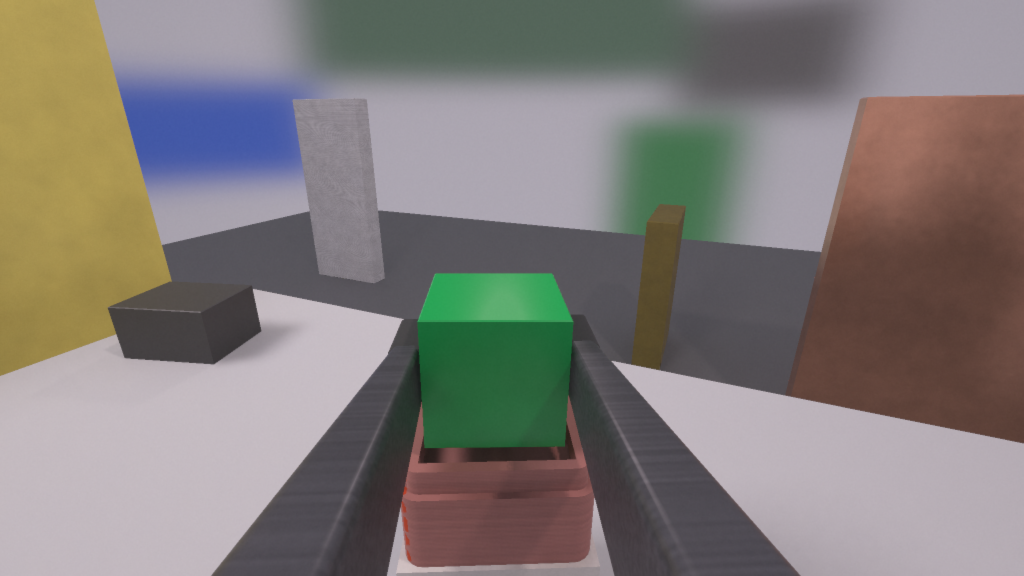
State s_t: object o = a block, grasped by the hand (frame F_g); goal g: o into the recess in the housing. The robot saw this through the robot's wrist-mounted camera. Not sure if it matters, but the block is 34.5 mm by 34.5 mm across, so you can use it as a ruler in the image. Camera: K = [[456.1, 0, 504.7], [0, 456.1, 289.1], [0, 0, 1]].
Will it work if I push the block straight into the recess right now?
Yes. It's lined up and straight, so guide it straight in.
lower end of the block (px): (494,407)
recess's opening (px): (496,413)
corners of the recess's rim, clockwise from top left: (435,378), (555,375), (576,459), (417,463)
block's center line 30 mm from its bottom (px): (494,309)
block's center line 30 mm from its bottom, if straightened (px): (493,309)
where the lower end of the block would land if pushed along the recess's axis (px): (494,413)
